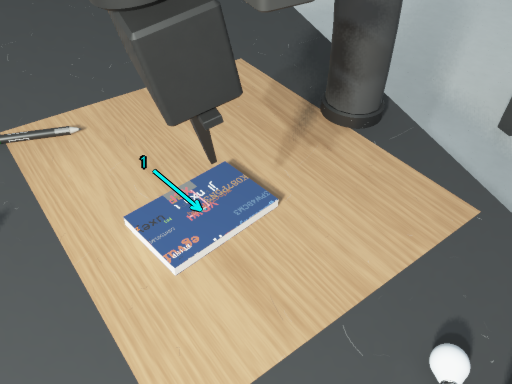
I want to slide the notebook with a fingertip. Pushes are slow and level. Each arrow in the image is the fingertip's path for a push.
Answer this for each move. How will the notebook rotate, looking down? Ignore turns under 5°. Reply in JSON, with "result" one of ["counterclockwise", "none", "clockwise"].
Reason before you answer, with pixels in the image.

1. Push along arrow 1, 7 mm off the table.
Center of mass: (203, 211)
Path: (154, 171) to (200, 209)
Looking along the push, its line passes 1 mm right of the center of mass.
That leaves almost no lever to turn it.
Answer: {"result": "none"}
